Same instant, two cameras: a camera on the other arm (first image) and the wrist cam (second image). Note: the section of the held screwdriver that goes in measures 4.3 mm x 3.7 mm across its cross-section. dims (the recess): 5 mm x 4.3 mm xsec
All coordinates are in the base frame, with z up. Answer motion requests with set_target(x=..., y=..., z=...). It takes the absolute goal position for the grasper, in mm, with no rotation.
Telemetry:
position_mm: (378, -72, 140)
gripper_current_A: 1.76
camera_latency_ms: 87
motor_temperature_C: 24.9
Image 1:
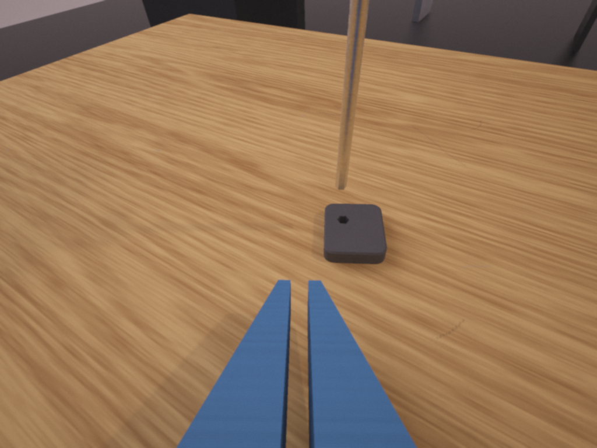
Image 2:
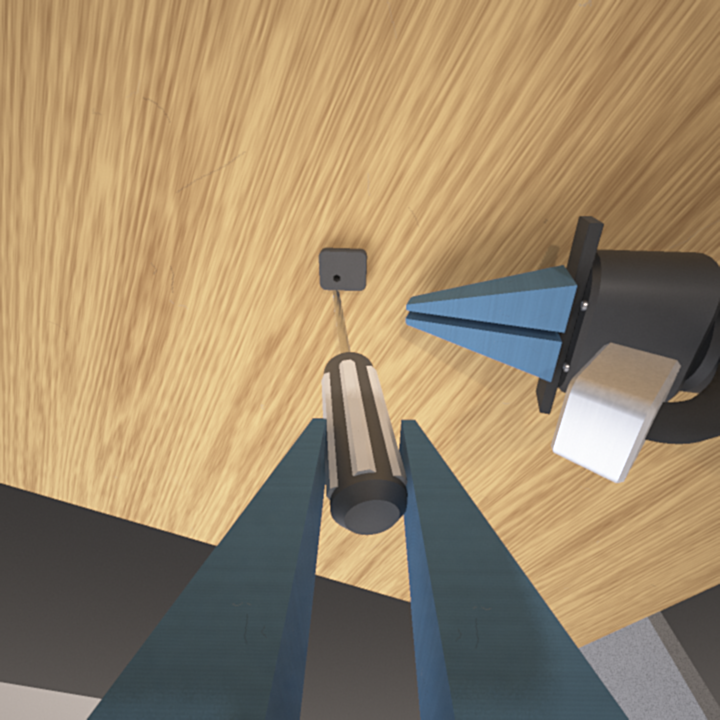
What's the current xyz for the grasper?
(378, -72, 140)
